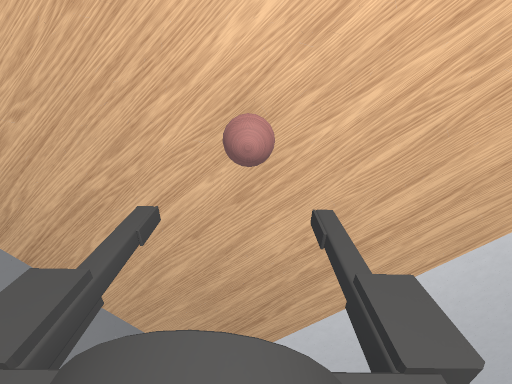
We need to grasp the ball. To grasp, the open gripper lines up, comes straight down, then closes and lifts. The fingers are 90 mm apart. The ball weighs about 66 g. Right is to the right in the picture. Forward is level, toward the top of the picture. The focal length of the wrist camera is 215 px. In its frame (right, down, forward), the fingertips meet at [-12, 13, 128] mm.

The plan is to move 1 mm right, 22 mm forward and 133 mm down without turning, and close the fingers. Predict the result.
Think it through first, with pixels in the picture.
Open fingertips: [205, 131] and [286, 133]
Their height above the table: 35 mm
Way in: clear.
The fingers overlap it by 24 mm from their tips.
Width at the pads: 56 mm
Once gripped, the pads press on it about 15° from head-on.
Weight: about 66 g
Center of mass: [248, 140], 10 mm horizontally from the middle of where it's gripped
The pads can hold that.
Answer: It's held firmly, and lifts cleanly.
